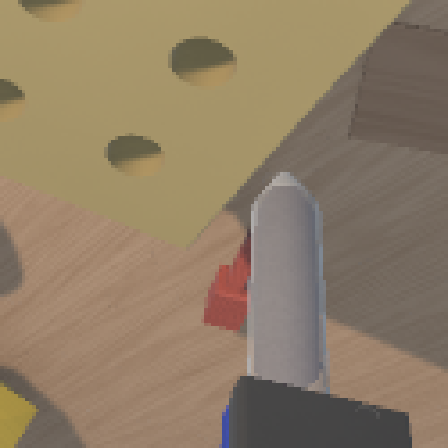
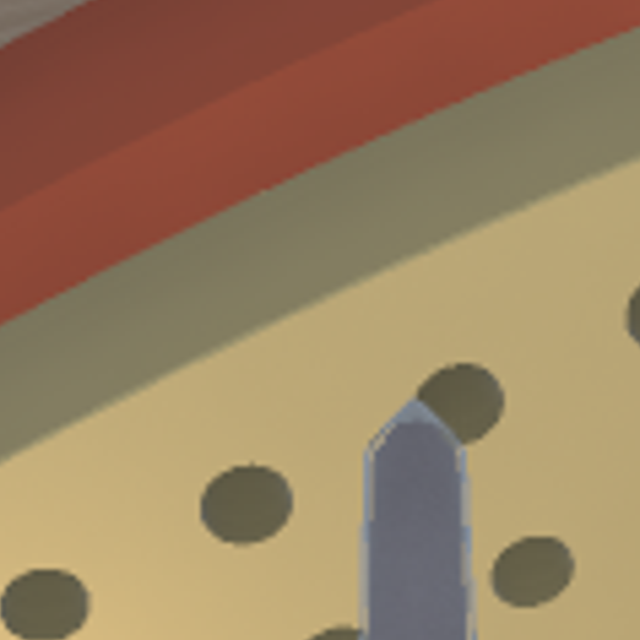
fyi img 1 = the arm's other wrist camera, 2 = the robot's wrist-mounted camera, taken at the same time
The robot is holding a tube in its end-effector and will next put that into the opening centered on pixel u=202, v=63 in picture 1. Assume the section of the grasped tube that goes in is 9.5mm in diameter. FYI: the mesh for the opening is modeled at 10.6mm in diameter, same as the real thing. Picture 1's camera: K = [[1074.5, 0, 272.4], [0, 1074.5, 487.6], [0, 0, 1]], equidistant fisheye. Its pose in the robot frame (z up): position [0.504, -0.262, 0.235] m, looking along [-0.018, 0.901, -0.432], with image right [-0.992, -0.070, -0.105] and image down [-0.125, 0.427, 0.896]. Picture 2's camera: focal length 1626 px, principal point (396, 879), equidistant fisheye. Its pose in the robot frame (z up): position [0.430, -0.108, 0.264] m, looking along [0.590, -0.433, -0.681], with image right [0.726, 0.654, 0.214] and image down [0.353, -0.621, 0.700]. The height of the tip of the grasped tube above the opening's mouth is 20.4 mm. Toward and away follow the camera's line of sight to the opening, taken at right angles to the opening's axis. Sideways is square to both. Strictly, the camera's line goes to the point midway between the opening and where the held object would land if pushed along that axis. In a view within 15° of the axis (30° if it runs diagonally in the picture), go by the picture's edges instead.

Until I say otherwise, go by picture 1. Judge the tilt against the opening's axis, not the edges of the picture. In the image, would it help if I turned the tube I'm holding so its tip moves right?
Yes
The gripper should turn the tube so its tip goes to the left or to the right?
So the tip goes to the right.
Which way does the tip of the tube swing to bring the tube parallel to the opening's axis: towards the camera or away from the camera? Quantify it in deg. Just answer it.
towards, 13 deg
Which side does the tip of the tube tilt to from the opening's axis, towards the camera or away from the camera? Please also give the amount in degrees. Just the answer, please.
away, 13 deg
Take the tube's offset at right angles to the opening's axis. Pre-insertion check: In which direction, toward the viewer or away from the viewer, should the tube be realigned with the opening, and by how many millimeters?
Toward the viewer, 1.1 mm
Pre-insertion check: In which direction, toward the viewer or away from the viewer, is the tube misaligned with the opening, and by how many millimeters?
Away from the viewer, 1.1 mm
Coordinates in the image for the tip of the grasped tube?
(285, 177)
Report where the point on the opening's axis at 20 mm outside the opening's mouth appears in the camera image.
(182, 153)
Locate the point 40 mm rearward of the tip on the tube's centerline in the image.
(288, 373)
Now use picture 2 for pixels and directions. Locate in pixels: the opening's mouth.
(458, 405)
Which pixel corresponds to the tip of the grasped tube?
(414, 409)
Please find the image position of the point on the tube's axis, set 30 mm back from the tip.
(417, 619)
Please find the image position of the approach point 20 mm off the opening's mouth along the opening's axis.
(506, 498)
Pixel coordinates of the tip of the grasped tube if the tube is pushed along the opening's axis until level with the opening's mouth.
(371, 319)
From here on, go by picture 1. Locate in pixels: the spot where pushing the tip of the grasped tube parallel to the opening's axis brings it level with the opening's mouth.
(297, 84)
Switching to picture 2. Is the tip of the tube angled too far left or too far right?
Too far right
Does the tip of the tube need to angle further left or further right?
Further left
